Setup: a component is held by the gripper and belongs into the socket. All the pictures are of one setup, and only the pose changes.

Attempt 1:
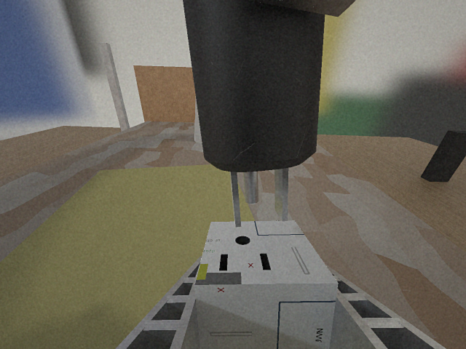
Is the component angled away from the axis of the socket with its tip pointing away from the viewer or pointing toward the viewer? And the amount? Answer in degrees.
Away, 5°
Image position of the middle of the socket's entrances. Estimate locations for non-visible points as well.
(243, 250)

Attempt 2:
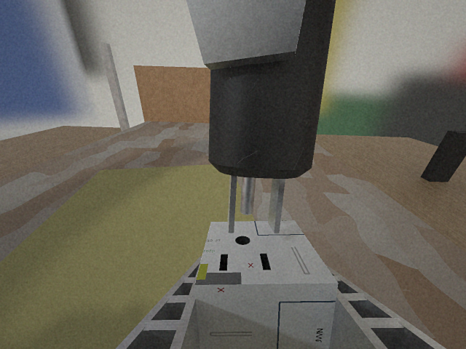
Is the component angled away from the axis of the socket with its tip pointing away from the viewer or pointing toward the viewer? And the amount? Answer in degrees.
Toward, 2°
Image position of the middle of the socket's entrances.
(243, 250)

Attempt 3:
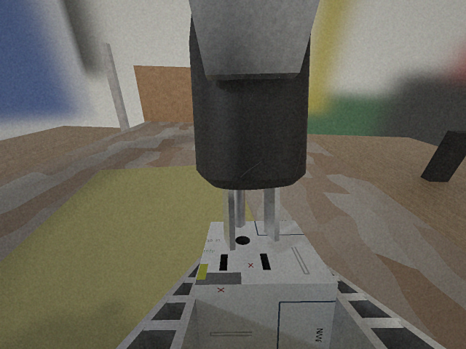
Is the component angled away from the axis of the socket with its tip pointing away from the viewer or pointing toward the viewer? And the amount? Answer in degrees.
Toward, 5°
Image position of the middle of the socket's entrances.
(243, 250)

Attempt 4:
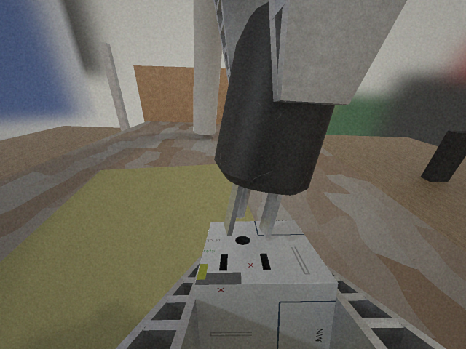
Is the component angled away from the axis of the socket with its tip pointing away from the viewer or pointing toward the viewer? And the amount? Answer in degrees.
Toward, 1°
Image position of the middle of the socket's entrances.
(243, 250)

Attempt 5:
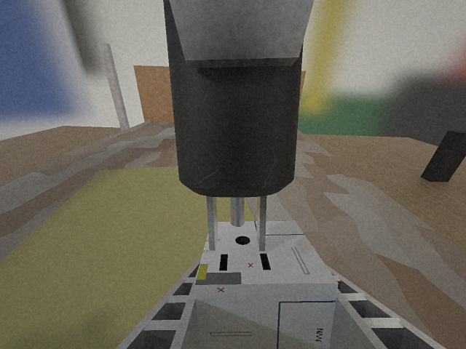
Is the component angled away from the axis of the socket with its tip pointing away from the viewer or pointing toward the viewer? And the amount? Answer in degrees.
0°
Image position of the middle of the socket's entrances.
(243, 250)

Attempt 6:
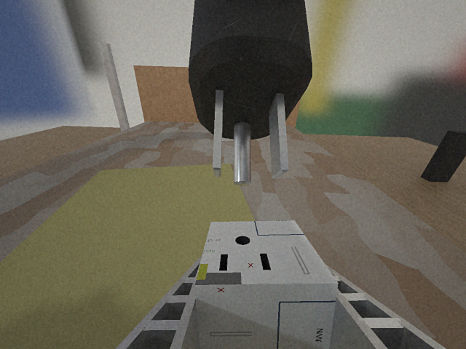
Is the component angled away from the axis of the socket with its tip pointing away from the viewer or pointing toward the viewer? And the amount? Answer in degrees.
Toward, 27°
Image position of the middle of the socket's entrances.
(243, 250)

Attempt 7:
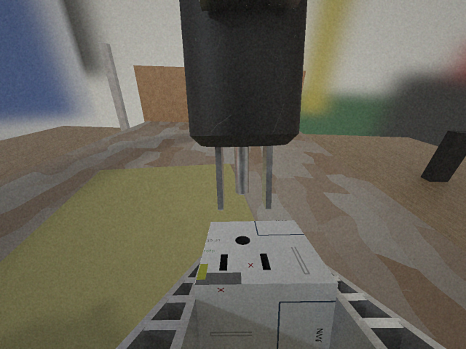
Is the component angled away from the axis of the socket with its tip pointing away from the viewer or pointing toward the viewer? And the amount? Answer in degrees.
0°
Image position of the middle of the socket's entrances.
(243, 250)

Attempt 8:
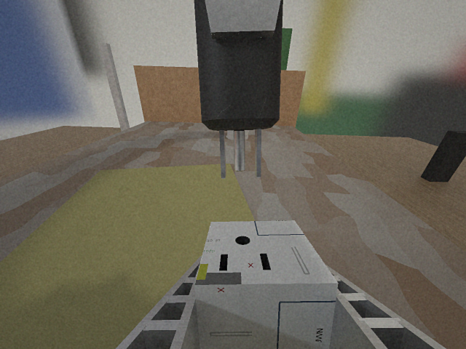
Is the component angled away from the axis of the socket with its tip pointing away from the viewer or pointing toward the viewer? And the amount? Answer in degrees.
Toward, 1°
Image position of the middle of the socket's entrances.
(243, 250)
